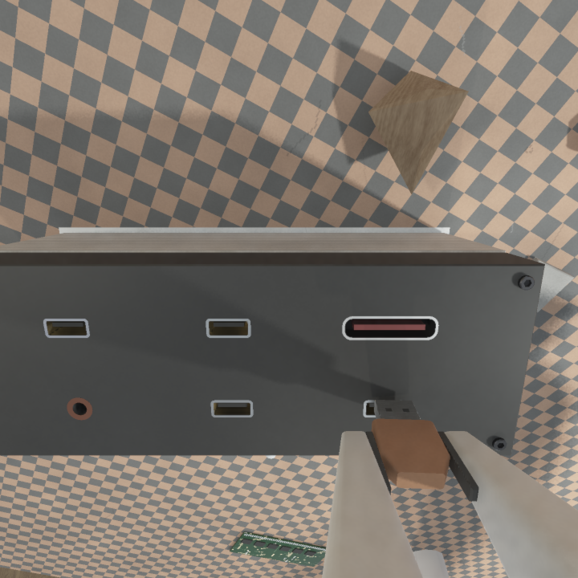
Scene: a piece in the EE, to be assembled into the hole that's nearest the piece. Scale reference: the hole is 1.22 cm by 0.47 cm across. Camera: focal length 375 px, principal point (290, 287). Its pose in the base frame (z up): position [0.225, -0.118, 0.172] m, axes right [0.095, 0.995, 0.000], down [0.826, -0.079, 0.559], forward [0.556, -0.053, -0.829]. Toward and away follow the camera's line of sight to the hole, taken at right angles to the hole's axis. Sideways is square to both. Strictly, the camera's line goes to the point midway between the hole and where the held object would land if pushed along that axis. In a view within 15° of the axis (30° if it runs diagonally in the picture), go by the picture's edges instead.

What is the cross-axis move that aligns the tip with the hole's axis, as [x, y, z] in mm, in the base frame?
[2.2, -2.3, 0.8]
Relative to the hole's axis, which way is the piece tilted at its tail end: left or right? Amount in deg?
3 deg left
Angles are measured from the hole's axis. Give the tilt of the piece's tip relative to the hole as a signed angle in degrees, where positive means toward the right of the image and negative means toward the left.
+3°
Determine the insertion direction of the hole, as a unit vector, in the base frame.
[0.33, -0.03, -0.94]
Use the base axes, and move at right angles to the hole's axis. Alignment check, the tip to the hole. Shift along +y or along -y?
-y
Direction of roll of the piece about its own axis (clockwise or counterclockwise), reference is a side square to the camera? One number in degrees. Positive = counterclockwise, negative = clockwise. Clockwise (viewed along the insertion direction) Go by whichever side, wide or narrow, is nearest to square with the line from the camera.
-22
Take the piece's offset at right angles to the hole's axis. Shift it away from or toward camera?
Away
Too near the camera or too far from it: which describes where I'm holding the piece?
Too near the camera.
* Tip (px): (392, 405)
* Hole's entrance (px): (384, 408)
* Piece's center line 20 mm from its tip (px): (408, 447)
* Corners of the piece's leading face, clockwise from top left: (374, 399), (412, 400), (410, 412), (373, 411)
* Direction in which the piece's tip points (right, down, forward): [0.05, -0.27, 0.96]
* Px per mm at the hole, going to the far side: 2.6
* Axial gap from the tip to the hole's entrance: 2.2 mm
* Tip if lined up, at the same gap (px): (386, 412)
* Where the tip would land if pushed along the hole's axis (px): (391, 402)
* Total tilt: 3 deg
